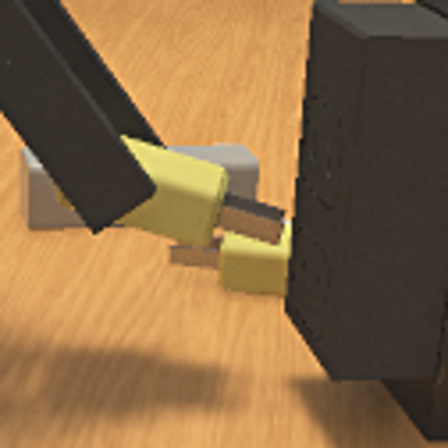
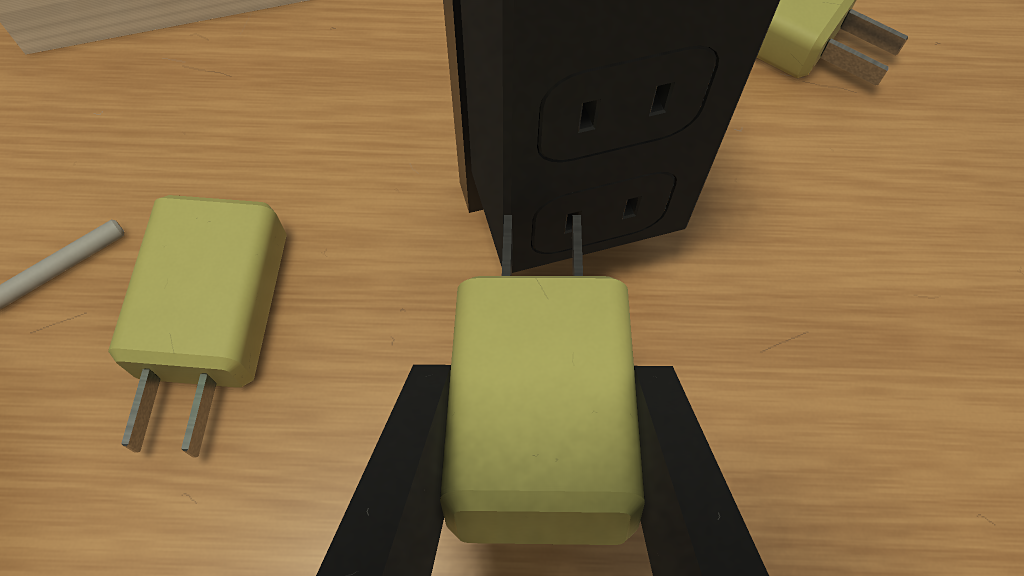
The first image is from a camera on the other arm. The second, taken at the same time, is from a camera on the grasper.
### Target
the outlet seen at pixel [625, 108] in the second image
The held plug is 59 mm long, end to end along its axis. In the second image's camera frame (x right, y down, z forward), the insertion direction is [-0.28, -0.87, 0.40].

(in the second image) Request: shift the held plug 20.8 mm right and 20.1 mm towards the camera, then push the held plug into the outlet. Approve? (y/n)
No. Tilt the held plug's rear end 12.9° right and 17.3° away from the camera, pivoting on its tip. Then make that move, and guide it straight in.
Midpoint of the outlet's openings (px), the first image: [321, 152]
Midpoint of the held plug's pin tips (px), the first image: [281, 227]
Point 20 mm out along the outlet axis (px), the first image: [244, 152]
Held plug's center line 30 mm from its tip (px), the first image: [173, 194]
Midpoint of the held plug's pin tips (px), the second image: [542, 225]
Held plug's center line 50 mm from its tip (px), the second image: [541, 471]
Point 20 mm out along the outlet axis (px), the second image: [668, 209]
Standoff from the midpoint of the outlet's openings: 4.2 mm
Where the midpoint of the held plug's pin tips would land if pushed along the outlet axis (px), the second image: [535, 206]
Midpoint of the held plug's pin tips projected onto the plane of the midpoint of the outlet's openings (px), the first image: [297, 227]
